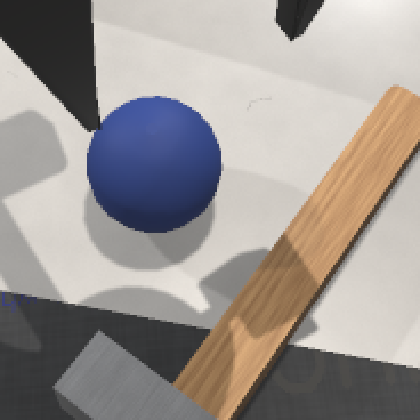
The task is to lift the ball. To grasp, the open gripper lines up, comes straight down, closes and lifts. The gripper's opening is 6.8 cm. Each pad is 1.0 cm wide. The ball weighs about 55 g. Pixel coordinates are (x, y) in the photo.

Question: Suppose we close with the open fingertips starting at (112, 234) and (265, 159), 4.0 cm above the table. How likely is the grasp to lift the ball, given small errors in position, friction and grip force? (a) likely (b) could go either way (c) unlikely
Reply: c
